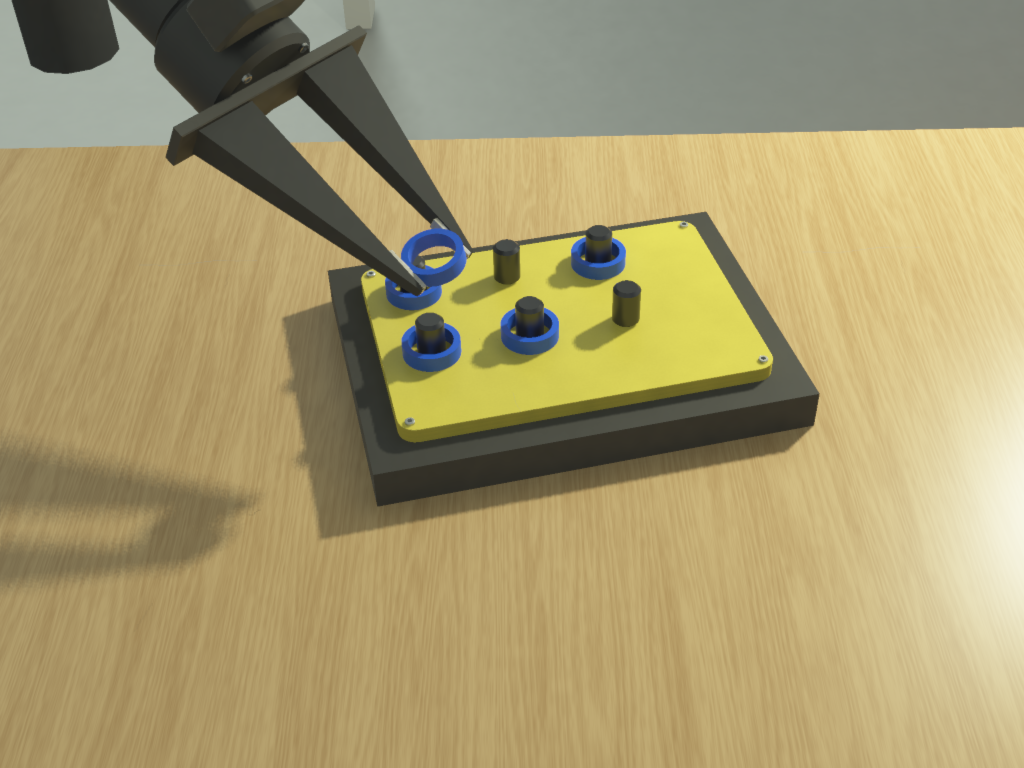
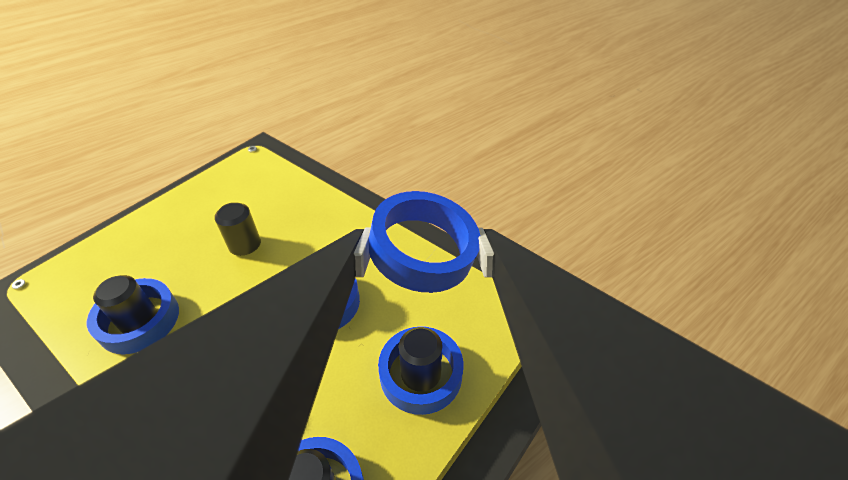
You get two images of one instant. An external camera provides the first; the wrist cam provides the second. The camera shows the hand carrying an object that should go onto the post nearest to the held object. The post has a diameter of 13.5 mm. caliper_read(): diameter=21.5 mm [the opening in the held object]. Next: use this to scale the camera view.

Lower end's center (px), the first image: (435, 263)
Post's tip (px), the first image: (429, 319)
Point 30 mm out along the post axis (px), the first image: (425, 266)
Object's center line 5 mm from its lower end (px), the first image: (433, 256)
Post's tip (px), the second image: (420, 343)
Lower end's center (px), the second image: (420, 249)
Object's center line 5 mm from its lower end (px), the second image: (424, 237)
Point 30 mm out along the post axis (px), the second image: (419, 282)
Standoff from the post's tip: 34.9 mm
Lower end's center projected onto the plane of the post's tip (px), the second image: (421, 323)
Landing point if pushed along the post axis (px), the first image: (440, 325)
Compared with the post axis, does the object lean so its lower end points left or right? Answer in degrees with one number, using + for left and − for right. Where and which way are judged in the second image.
13
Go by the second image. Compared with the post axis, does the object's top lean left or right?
Right
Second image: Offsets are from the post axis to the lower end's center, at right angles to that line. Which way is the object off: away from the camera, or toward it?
away
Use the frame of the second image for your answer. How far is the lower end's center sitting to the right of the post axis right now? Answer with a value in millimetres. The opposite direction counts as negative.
0.5
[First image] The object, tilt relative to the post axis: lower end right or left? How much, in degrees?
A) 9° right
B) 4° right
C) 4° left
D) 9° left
A
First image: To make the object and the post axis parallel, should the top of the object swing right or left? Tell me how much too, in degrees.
Right, 9°
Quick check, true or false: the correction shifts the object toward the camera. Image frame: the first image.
False
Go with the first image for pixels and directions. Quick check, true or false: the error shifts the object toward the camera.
True
